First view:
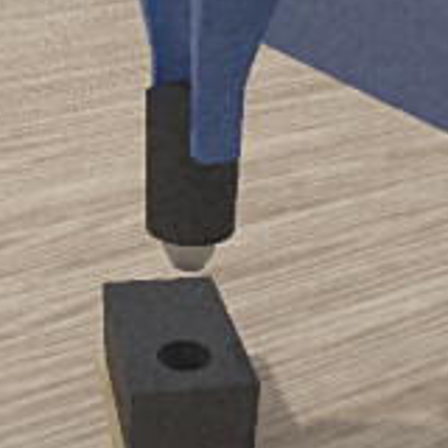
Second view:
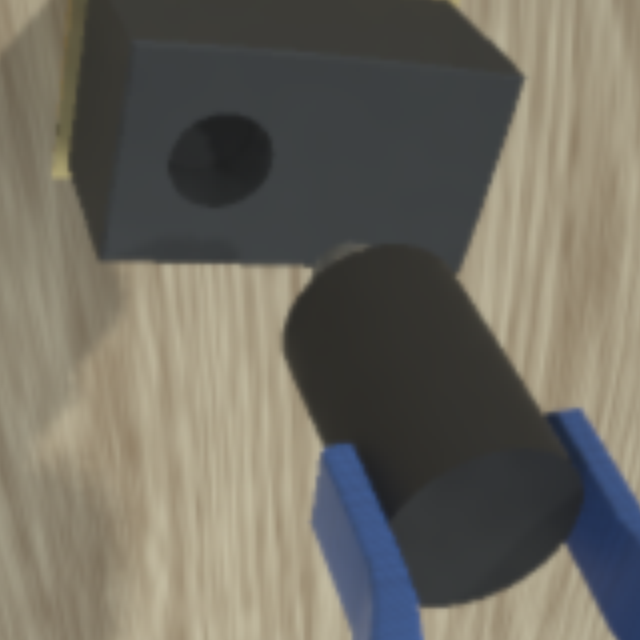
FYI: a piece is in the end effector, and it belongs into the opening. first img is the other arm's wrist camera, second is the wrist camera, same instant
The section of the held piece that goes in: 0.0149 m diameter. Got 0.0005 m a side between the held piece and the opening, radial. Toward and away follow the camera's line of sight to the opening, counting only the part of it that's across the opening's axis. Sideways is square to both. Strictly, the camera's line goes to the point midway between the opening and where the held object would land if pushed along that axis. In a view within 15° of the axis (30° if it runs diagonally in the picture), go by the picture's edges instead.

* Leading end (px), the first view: [188, 264]
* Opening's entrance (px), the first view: [184, 355]
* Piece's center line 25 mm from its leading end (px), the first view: [191, 180]
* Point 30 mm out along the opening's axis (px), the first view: [188, 262]
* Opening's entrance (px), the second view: [221, 161]
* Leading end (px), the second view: [343, 271]
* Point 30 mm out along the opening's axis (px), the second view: [282, 281]
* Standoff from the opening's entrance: 23.3 mm
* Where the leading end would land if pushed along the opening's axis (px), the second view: [291, 181]
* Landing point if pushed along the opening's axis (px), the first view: [186, 333]

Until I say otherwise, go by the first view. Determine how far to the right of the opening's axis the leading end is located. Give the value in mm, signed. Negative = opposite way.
0.2

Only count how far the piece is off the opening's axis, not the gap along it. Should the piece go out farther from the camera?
No

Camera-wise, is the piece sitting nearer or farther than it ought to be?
farther
